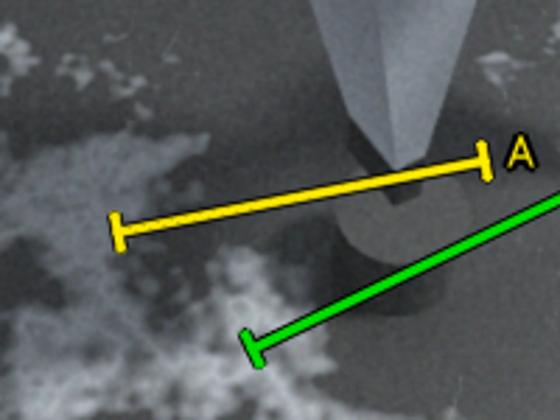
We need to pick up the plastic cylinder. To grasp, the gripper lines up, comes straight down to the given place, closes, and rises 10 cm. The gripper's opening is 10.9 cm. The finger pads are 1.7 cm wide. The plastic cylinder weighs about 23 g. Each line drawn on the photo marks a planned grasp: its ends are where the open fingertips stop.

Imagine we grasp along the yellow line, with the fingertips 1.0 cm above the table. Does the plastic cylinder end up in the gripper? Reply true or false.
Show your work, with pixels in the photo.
Open fingertips: (117, 232) and (484, 161)
Way in: clear.
The fingers overlap it by 1.5 cm from their tips.
They only catch its edge, so the first finger pushes it aside.
Answer: false
